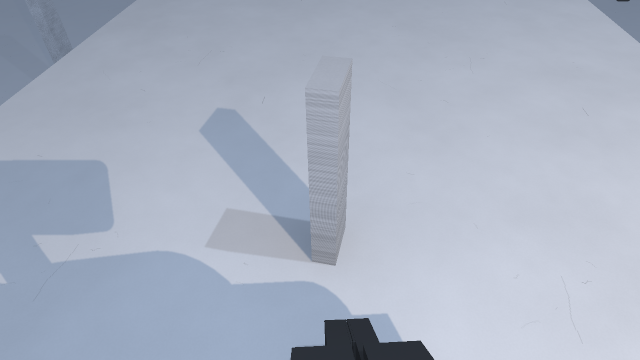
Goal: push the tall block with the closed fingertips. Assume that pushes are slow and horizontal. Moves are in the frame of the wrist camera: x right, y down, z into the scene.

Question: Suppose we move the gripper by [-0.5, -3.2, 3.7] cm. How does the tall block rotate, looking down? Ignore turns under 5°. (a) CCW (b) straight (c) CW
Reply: b

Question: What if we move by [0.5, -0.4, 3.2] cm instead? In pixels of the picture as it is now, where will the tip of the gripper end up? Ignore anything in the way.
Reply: [354, 298]

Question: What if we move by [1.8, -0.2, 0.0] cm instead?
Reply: [393, 327]

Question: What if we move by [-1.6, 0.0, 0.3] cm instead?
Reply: [304, 328]
